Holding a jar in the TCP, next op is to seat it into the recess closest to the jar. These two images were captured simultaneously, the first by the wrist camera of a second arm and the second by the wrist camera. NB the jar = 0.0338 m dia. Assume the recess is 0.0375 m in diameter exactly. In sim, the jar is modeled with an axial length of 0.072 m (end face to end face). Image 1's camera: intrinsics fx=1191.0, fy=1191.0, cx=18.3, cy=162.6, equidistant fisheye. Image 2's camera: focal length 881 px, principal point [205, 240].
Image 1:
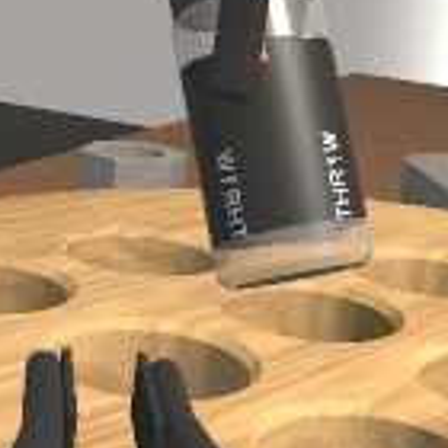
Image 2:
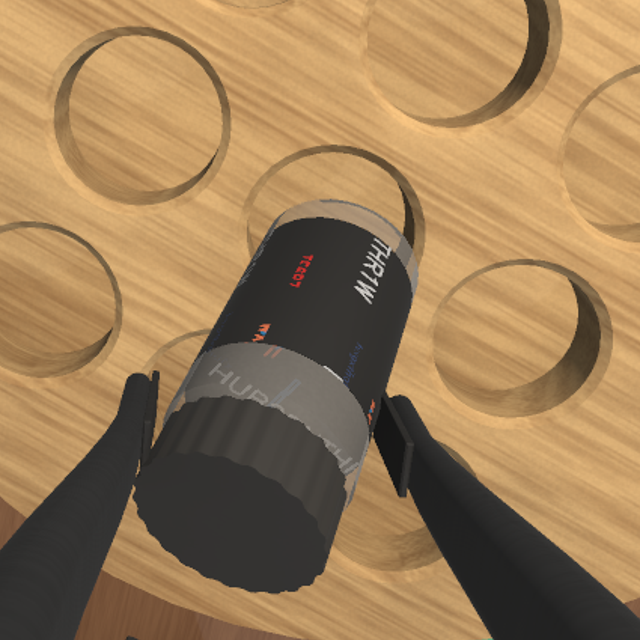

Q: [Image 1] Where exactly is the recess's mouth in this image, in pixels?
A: [309, 308]
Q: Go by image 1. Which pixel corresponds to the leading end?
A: [297, 276]
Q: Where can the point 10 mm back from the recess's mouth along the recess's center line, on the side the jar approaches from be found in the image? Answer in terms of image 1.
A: [315, 263]
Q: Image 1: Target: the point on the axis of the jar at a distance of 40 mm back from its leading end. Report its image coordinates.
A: [262, 93]
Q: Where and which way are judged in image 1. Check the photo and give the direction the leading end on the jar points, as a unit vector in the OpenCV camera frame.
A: [0.15, 0.97, -0.19]
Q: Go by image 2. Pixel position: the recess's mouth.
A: [330, 237]
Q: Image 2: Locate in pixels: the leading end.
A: [340, 261]
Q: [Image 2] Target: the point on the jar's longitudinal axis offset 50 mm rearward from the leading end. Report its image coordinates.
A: [269, 426]
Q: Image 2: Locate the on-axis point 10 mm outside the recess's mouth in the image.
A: [333, 249]
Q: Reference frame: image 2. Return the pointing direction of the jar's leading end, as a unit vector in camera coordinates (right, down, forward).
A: [0.36, -0.55, 0.75]
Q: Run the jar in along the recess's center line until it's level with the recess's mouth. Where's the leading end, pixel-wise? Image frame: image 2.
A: [338, 252]
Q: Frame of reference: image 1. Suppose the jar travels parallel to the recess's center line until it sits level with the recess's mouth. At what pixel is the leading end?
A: [293, 308]
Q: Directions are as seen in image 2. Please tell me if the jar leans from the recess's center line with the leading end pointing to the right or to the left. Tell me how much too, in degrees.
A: right, 22 degrees
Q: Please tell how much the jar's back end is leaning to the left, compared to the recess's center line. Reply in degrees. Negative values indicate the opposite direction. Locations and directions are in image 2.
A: 22
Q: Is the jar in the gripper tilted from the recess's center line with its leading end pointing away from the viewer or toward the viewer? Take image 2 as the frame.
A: toward
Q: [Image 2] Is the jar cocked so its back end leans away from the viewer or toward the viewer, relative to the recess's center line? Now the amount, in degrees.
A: away, 15 degrees
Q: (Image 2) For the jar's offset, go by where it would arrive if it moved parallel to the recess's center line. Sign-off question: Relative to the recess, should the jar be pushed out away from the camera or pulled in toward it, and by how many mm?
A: In toward the camera, 3.8 mm
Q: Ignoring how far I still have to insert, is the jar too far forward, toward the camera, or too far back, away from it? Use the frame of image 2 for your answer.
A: It's too far back.
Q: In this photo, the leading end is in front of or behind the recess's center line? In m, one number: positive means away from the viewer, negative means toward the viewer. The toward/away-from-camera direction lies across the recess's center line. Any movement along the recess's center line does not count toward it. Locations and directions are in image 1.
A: -0.0016
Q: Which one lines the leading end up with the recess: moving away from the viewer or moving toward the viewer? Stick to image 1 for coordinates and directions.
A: away
